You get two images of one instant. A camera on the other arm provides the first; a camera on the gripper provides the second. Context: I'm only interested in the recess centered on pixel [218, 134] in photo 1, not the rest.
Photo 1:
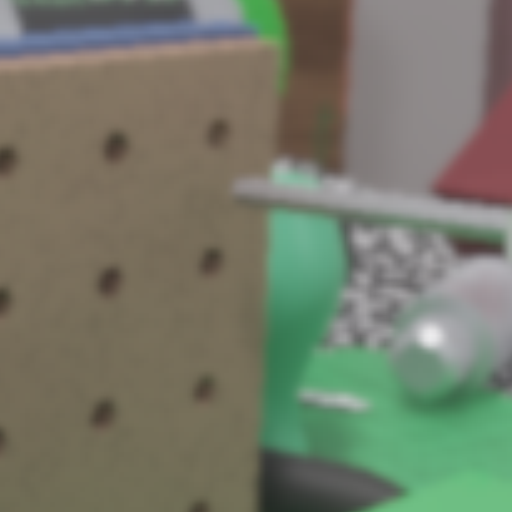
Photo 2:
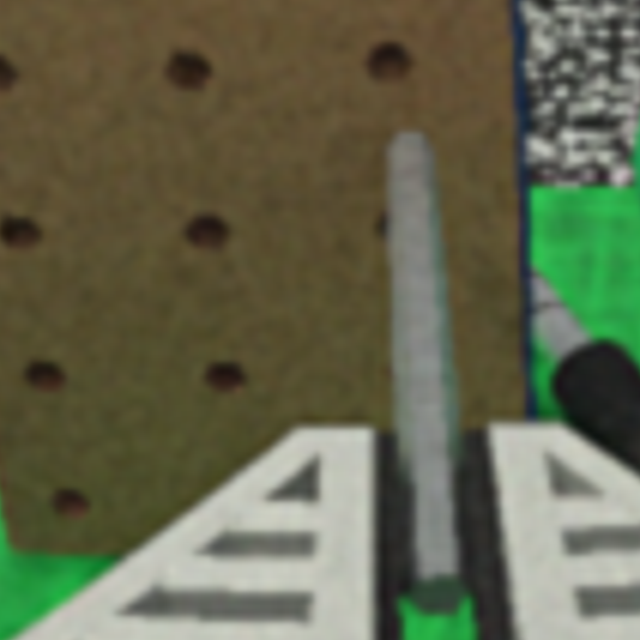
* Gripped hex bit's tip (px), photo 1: [241, 191]
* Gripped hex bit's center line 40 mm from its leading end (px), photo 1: [468, 221]
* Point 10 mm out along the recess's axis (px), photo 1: [270, 146]
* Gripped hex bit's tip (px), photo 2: [410, 149]
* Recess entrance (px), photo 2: [389, 63]
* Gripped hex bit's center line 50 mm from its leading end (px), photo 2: [428, 443]
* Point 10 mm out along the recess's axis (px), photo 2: [389, 111]
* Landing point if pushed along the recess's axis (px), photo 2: [410, 132]
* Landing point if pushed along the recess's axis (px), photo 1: [223, 187]
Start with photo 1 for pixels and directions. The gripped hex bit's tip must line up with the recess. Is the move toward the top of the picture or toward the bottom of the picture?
Up
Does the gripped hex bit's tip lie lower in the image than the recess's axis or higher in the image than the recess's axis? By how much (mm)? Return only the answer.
Lower, 6.9 mm
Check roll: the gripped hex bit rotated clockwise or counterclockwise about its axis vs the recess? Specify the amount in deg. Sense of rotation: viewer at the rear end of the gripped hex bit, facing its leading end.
Can't tell exactly from this view: somewhere between 25 deg clockwise and 10 deg counterclockwise. I'd look again from closer, or from another side.
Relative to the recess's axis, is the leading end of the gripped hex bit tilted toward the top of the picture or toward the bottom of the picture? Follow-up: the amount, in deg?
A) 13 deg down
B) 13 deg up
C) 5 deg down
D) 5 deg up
C
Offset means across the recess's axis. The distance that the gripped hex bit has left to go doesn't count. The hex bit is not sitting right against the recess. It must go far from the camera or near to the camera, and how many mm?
Near to the camera, by 3.5 mm.
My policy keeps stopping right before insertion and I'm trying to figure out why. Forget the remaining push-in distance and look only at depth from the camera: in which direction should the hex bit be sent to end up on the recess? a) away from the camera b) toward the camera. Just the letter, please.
b
